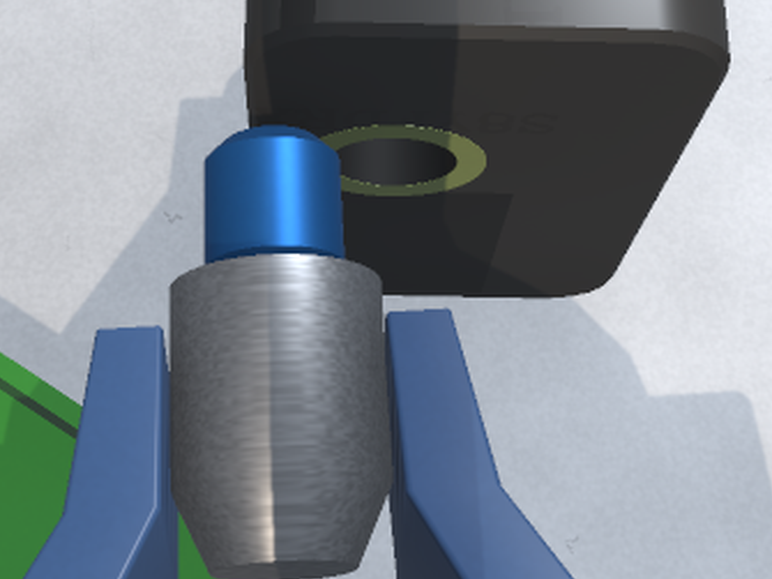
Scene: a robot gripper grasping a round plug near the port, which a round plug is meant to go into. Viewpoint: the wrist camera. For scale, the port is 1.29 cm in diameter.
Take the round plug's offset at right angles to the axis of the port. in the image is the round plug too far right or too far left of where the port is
too far left
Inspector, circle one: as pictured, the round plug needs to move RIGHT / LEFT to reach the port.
Right
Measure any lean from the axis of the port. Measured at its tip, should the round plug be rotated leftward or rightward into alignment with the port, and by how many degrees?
Rightward, 3.6°
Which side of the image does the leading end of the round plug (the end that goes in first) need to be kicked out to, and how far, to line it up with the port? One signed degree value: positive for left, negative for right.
-3.6°
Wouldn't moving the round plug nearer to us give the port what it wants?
No
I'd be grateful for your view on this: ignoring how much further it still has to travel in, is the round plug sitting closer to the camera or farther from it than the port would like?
closer
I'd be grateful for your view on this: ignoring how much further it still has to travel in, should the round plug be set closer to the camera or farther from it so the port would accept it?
farther
